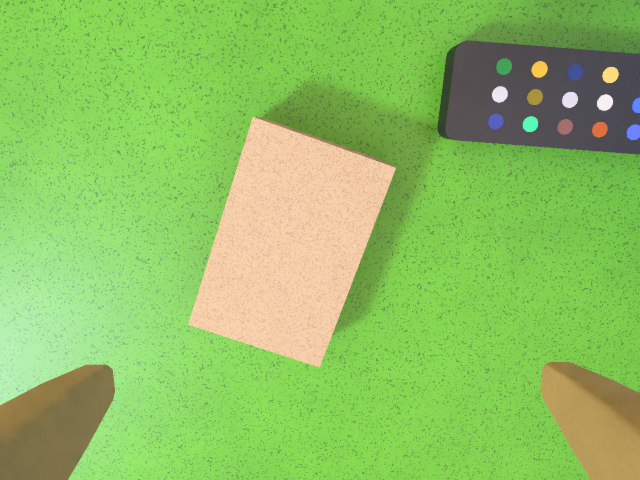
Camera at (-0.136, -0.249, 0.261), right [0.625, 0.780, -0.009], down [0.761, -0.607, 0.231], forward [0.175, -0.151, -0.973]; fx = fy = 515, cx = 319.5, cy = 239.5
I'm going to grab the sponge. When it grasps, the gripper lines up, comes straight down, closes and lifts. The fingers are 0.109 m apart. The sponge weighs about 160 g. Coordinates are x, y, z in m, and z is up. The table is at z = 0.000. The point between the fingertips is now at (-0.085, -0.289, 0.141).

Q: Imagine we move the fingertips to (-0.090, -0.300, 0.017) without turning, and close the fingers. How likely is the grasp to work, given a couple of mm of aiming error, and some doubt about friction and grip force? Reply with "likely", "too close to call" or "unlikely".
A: likely
